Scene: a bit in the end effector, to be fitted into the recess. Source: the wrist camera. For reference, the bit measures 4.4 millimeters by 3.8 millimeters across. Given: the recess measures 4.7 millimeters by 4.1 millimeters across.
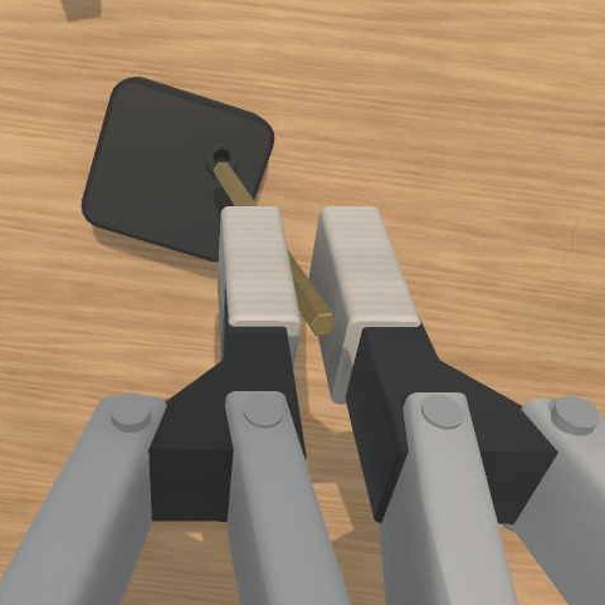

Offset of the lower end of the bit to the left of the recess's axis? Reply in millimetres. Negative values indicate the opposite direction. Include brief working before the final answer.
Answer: Tip at (221, 169), recess at (221, 157)
Gap along the axis ≈ 10.4 mm
Pushed straight in, it lands at (219, 163)
Its miss has a component of 2.4 px left
Scale that way ≈ 4.02 px/mm
Offset = 2.4 / 4.02 = 0.6 mm
Answer: 0.6
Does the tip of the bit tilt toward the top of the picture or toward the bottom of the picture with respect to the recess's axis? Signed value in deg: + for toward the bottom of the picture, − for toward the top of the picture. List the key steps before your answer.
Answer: Tip at (221, 169)
50 mm back along its center line: (287, 269)
If it were straight, that would be at (240, 215)
The difference has a component of 56.7 px toward the bottom of the picture
At about 5.79 px/mm, that's 56.7 / 5.79 = 9.8 mm
Its rear end leans asin(9.8 / 50) = 11° that way, so its tip points toward the top of the picture
Answer: -11
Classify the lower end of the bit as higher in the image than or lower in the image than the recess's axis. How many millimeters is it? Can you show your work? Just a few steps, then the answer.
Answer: Tip at (221, 169), recess at (221, 157)
Gap along the axis ≈ 10.4 mm
Pushed straight in, it lands at (219, 163)
Its miss has a component of 6.0 px toward the bottom of the picture
Scale that way ≈ 4.04 px/mm
Offset = 6.0 / 4.04 = 1.5 mm
Answer: Lower, 1.5 mm
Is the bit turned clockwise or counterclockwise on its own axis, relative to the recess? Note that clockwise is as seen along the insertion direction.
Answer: Counterclockwise
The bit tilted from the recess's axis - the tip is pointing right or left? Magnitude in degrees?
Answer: Left, 10 degrees
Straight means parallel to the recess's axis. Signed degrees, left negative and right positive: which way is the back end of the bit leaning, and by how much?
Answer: +10°
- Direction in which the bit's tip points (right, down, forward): [-0.16, -0.47, 0.87]
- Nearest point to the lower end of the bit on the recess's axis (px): (224, 163)
